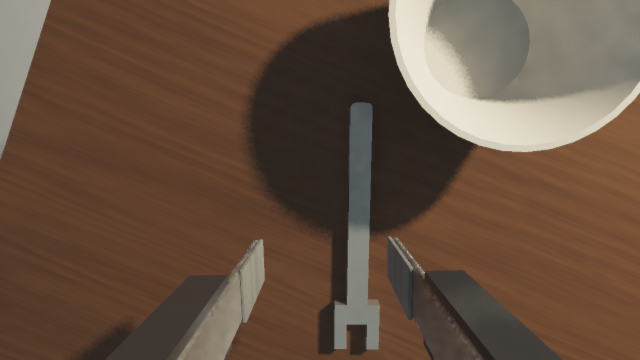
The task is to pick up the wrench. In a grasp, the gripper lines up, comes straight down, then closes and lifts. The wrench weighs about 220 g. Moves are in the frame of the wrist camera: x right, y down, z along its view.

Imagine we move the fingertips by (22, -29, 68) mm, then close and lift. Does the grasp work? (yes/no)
yes

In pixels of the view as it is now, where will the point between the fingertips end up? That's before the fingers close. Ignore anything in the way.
(354, 195)

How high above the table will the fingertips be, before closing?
2 mm

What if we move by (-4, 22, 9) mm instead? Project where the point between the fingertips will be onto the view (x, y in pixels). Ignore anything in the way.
(318, 295)

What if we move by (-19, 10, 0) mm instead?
(288, 277)
